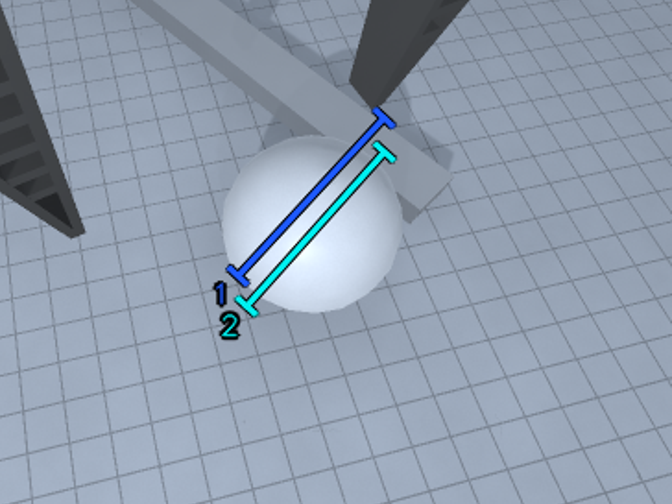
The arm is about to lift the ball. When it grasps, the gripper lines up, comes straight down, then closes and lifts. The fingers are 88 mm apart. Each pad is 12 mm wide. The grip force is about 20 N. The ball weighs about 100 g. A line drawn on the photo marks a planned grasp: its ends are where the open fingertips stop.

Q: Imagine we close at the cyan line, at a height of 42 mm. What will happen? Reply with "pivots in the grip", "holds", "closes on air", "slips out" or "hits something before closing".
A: holds
